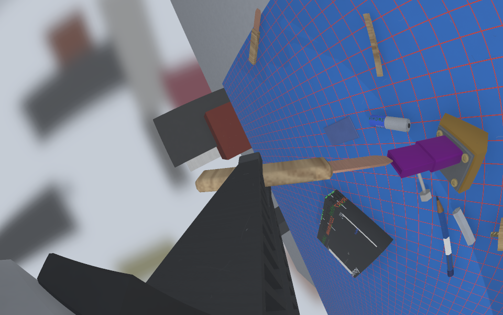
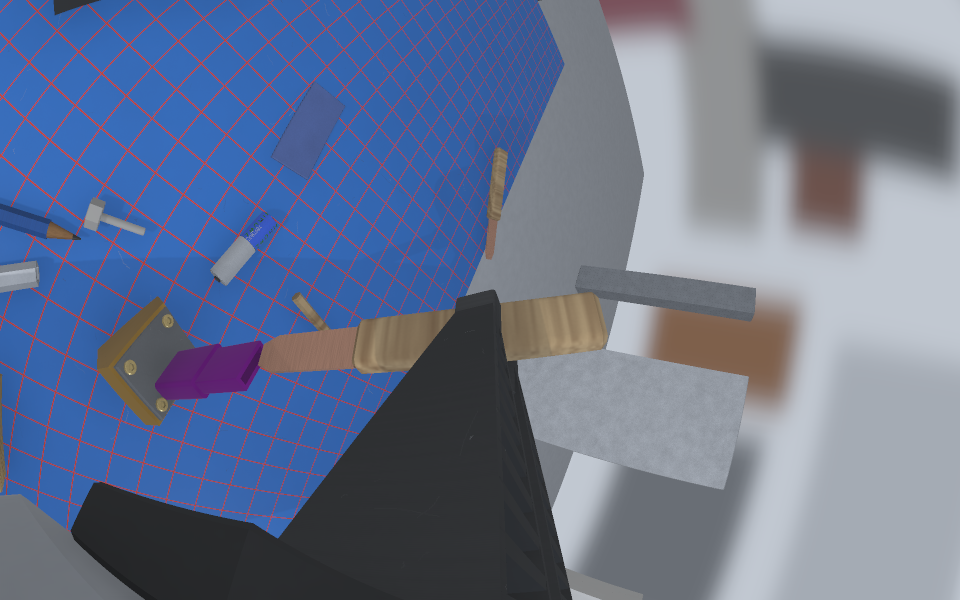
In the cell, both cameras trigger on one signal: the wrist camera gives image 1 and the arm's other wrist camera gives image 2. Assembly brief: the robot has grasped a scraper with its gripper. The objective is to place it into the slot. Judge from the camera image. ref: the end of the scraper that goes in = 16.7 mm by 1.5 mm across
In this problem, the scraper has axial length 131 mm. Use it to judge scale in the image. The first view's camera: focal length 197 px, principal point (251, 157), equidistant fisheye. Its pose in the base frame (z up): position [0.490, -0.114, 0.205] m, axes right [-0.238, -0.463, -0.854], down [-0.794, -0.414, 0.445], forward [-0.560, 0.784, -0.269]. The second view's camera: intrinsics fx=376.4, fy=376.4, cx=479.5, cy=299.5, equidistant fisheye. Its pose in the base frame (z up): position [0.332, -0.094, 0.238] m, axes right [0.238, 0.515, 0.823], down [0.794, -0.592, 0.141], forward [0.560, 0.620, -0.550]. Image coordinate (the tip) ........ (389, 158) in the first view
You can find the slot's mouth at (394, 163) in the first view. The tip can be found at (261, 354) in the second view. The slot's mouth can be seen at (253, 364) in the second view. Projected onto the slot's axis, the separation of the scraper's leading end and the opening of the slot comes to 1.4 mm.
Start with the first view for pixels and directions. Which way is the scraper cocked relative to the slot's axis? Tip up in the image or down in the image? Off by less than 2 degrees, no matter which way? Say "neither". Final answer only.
Down
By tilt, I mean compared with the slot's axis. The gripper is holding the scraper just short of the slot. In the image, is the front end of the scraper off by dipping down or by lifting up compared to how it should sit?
down
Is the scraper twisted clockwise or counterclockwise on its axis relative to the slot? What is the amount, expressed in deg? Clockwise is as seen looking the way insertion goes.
Counterclockwise, 17 degrees
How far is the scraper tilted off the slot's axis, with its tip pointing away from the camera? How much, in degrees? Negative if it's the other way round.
3
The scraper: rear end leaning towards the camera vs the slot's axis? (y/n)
Yes
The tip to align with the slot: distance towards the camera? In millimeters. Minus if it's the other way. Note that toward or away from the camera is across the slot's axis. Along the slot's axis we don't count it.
4.1
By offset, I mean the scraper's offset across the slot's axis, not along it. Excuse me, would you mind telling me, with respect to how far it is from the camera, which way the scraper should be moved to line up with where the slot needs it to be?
Nearer the camera
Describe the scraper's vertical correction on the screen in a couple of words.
Move it down
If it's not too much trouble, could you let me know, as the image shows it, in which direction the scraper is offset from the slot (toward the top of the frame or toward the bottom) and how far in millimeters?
Toward the top of the frame, 4.1 mm
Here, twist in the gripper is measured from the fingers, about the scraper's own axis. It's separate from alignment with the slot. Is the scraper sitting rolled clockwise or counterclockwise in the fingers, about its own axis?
Counterclockwise
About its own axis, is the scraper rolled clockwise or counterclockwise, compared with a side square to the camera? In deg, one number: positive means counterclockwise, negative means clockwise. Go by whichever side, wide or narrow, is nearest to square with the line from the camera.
-23
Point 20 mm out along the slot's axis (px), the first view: (370, 169)
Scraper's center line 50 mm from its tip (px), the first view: (323, 167)
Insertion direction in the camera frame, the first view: [0.97, -0.17, -0.17]
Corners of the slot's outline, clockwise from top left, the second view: (260, 345), (264, 352), (245, 385), (240, 378)
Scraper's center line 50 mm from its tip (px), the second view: (367, 345)
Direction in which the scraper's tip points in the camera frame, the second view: [-0.99, 0.12, 0.12]
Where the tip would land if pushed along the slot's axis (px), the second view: (259, 355)
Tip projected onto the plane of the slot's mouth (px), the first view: (390, 158)
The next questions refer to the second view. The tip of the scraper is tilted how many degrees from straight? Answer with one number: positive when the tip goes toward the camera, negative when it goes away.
+3°
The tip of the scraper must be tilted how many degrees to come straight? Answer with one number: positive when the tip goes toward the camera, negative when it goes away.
-3°
